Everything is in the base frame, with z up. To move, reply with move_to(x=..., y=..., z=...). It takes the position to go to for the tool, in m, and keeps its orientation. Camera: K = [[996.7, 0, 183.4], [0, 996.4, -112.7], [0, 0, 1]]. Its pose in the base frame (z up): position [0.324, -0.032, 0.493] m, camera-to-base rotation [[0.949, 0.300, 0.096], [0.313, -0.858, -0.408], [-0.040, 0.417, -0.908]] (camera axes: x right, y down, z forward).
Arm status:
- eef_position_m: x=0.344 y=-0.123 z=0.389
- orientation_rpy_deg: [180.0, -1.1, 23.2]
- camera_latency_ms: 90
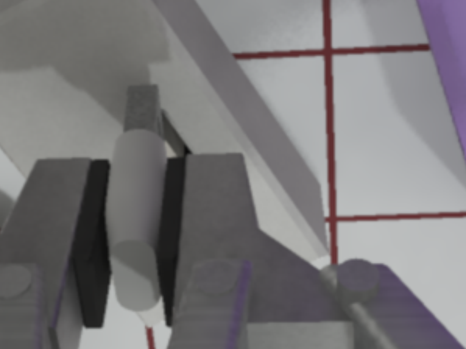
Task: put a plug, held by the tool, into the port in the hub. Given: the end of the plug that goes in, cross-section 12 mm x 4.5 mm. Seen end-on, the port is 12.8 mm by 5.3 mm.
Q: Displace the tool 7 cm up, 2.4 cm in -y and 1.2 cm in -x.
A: move_to(x=0.332, y=-0.147, z=0.459)
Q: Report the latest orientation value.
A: [180.0, -1.1, 23.2]
